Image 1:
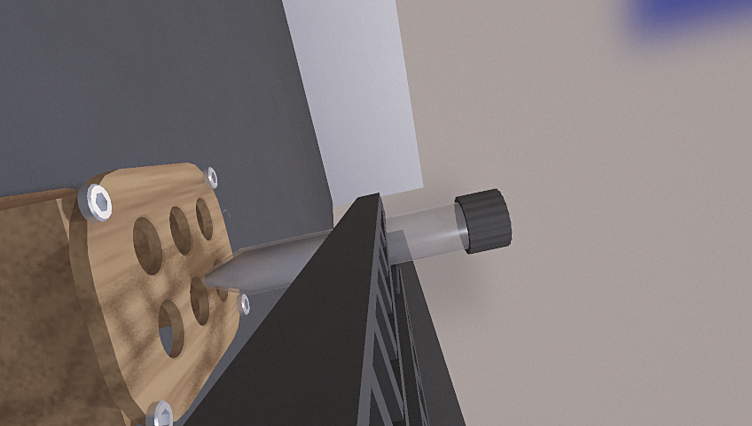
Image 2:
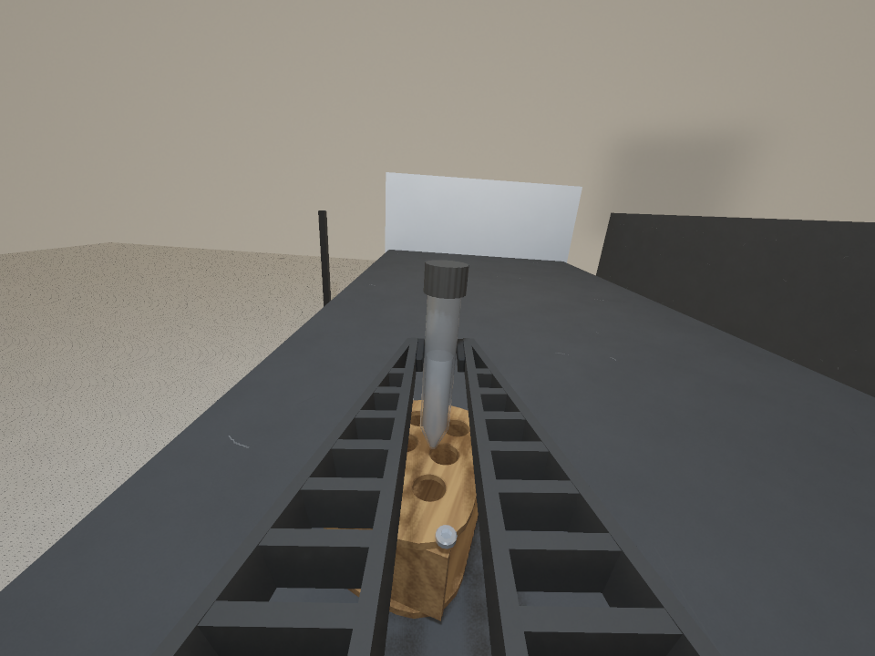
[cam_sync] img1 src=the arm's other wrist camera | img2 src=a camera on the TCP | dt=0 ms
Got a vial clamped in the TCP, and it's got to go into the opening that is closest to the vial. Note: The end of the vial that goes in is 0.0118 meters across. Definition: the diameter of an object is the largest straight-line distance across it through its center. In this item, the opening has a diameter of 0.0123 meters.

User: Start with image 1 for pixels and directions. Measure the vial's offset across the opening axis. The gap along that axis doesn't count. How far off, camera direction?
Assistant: 1.7 mm too close to the camera.

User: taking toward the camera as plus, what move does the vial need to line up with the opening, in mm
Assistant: -1.7 mm

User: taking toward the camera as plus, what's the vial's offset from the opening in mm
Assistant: +1.7 mm

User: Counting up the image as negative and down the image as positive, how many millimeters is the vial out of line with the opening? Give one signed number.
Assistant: -4.8 mm
